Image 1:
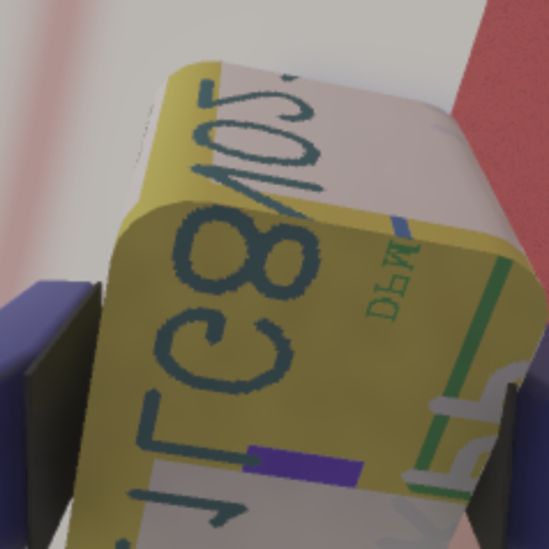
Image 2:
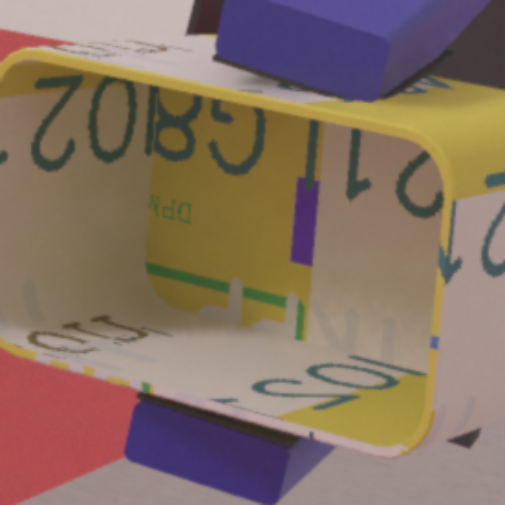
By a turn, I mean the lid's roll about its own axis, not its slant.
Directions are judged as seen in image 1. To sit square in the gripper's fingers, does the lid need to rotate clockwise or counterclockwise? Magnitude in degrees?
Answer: 11 degrees counterclockwise
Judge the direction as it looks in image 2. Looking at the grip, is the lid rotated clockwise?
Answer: No
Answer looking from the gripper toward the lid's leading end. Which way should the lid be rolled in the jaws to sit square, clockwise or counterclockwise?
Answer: Counterclockwise
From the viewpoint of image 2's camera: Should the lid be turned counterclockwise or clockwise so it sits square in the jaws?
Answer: Clockwise
